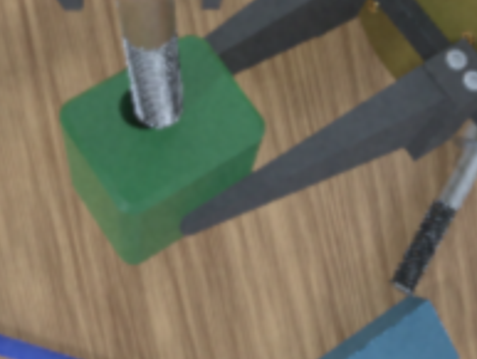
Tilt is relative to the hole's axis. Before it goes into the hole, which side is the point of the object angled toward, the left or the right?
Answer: It's angled toward the right.
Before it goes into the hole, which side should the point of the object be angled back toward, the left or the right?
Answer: It should be angled back toward the left.
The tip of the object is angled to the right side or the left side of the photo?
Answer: It is angled to the right side.
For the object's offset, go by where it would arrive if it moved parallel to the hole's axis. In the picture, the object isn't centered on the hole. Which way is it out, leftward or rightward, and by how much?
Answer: Rightward, 4 mm
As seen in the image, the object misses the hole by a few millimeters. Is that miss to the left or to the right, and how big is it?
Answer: To the right, 4 mm
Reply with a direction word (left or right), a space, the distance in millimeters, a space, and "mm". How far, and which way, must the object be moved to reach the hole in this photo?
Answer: left 4 mm
